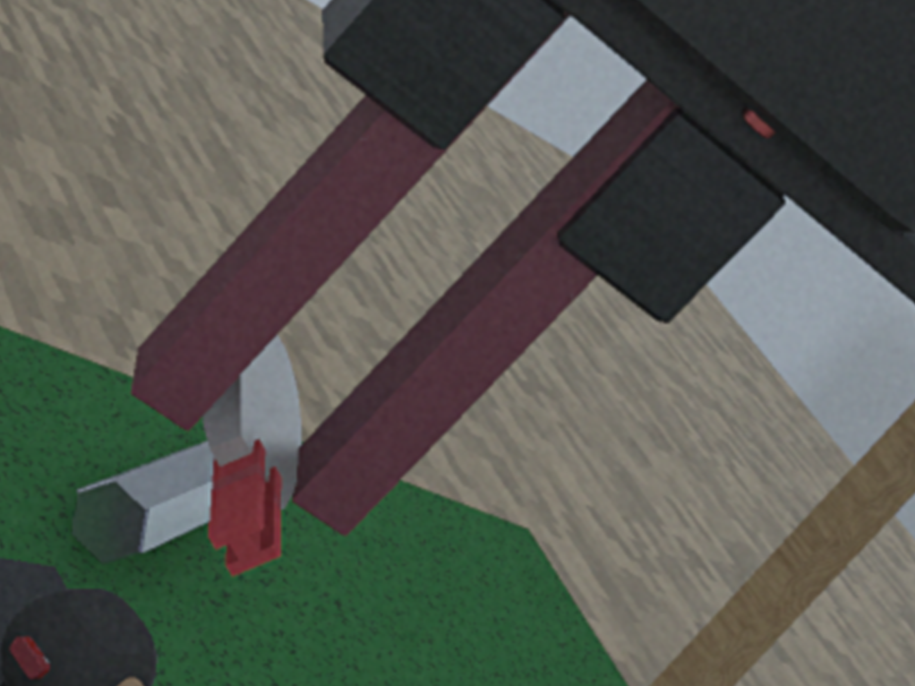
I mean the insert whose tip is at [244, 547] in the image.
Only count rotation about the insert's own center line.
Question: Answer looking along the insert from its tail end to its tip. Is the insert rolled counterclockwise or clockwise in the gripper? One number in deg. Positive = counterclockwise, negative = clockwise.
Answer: +25

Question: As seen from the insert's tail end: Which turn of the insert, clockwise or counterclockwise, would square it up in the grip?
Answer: clockwise
